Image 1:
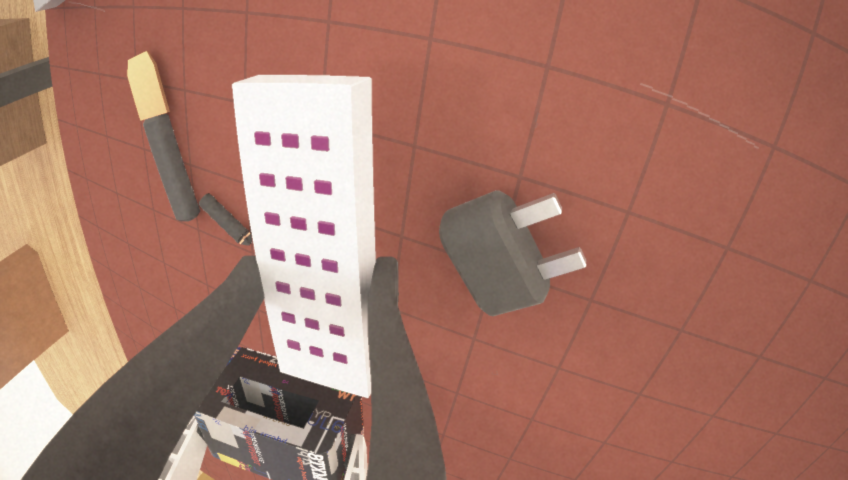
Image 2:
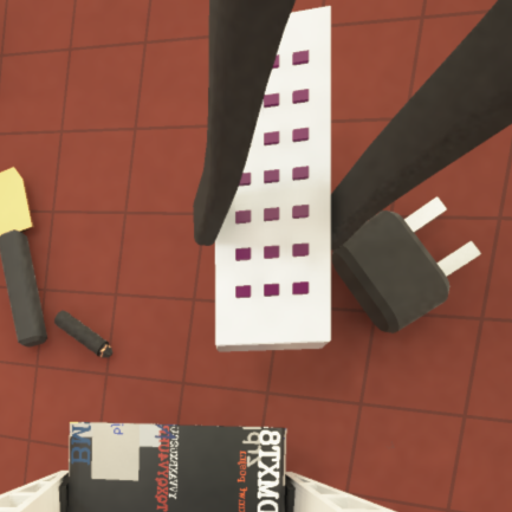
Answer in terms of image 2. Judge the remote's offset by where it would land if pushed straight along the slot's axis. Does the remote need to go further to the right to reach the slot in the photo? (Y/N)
N

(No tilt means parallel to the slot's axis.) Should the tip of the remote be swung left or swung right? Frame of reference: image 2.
It should be swung left.
